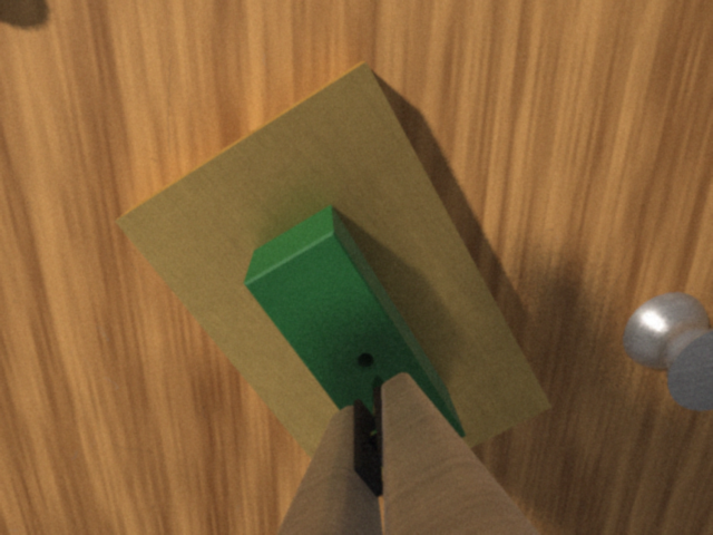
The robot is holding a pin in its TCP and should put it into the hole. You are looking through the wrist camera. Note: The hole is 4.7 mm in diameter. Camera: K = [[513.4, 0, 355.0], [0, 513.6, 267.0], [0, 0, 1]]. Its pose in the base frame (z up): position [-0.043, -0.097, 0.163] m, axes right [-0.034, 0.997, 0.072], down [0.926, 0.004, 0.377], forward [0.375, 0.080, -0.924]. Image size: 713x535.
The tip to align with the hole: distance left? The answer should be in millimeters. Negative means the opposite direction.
+2.4
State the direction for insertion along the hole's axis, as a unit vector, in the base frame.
[0.00, 0.00, -1.00]
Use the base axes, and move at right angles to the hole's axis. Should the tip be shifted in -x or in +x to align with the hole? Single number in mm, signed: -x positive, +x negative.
-1.8
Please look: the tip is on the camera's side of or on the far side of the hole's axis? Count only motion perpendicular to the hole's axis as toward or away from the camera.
camera's side
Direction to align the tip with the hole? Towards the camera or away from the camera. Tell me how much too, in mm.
away, 1.3 mm
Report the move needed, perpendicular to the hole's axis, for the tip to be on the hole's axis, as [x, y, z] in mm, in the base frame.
[1.8, -2.1, 0.0]
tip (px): (377, 375)
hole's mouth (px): (365, 361)
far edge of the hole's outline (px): (367, 368)
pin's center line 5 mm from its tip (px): (378, 385)
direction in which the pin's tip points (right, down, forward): [-0.01, -0.28, 0.96]
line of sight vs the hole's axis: 33°
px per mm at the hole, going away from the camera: 3.1
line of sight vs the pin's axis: 28°
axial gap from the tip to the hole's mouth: 9.5 mm
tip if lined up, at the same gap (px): (369, 381)
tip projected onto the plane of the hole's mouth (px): (373, 356)
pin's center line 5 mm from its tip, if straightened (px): (379, 387)
